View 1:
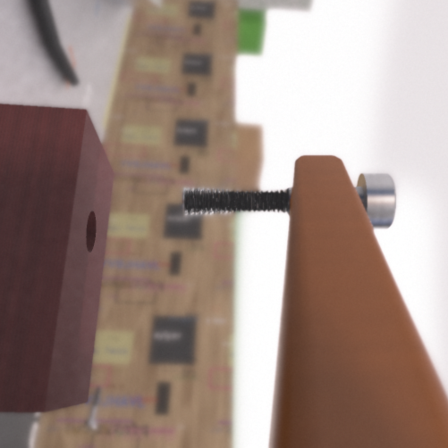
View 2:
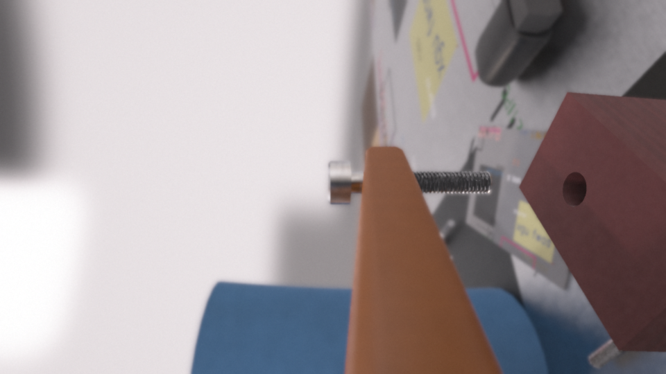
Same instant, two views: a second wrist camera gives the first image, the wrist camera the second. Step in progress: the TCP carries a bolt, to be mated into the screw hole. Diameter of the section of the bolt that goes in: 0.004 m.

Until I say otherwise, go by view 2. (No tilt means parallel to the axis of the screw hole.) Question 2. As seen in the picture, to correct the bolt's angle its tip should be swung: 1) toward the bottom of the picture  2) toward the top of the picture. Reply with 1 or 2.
1
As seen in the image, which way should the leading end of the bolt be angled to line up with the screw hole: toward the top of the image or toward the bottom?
bottom
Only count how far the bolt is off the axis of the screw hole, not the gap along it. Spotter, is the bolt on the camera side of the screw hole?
No
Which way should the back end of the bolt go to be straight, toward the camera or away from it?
Toward the camera, by 4°.
